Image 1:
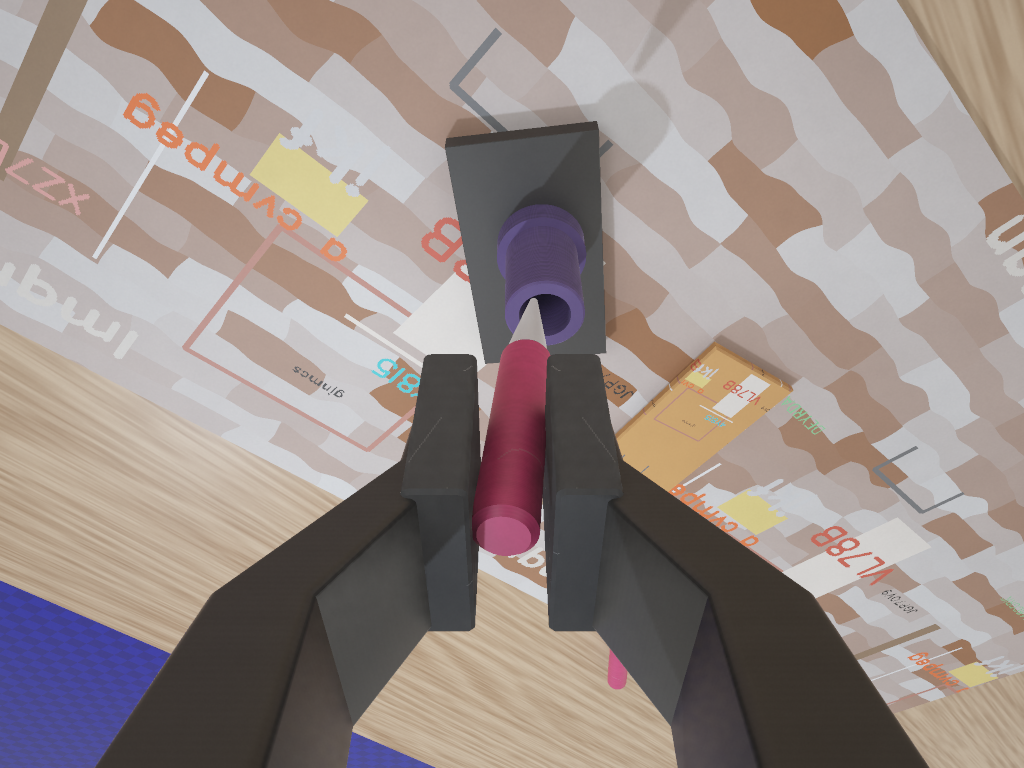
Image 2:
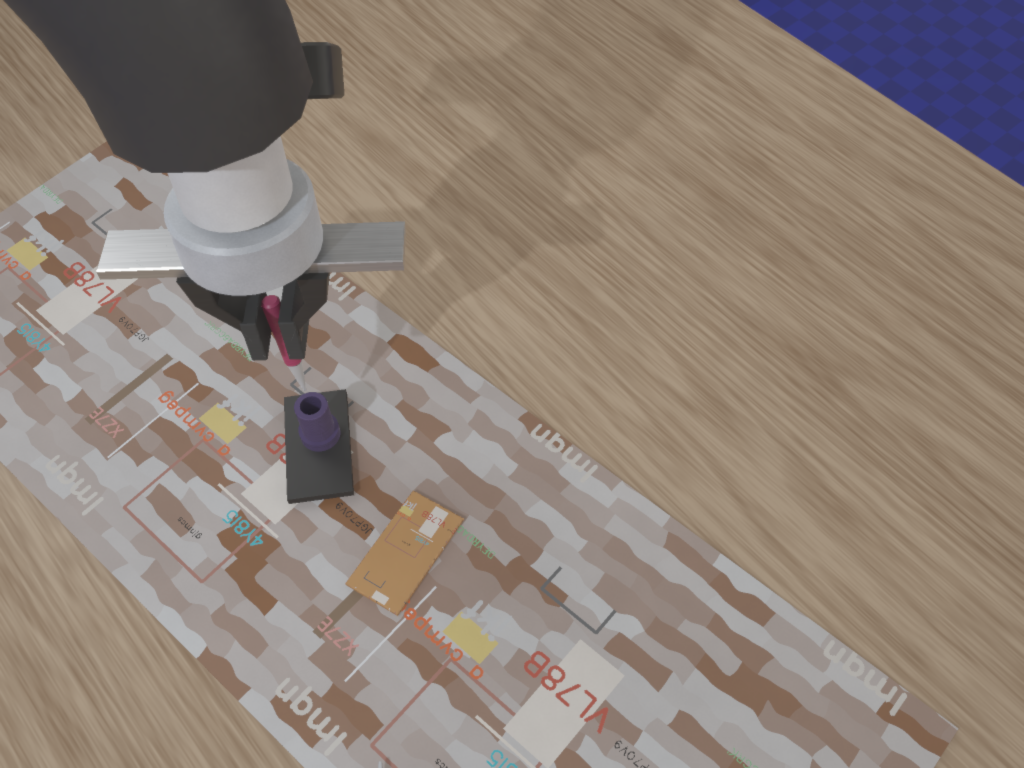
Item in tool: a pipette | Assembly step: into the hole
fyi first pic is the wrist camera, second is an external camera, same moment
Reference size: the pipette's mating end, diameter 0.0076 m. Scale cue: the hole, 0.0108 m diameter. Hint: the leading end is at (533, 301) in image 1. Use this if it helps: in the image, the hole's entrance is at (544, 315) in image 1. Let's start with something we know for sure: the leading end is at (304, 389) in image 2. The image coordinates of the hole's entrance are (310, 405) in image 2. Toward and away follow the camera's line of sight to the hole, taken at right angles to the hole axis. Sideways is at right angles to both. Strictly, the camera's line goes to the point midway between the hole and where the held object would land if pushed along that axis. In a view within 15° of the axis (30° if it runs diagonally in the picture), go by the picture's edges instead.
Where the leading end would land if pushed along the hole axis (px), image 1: (533, 289)
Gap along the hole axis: 4.3 mm
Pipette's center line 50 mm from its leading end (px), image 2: (277, 319)
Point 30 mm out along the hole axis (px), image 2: (299, 372)
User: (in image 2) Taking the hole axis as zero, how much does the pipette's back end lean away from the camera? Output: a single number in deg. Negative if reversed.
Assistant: +9
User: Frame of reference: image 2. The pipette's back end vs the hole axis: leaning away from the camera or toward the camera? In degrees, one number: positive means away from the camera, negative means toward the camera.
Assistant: +9
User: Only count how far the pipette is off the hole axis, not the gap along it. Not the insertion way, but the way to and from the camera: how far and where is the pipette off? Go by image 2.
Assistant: 7.0 mm too far from the camera
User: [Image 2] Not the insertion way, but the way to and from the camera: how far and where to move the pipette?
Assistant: 7.0 mm closer to the camera
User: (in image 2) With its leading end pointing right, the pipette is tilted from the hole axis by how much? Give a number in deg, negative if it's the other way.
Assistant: +2
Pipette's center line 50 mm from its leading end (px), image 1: (512, 469)
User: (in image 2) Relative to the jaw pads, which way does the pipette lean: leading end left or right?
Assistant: Right
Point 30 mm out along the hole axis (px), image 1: (550, 418)
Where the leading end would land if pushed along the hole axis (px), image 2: (306, 394)
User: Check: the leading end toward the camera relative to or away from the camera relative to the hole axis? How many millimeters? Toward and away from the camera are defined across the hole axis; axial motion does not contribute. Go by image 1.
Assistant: Toward, 6.7 mm
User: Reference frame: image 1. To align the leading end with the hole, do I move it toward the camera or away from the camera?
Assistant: Away
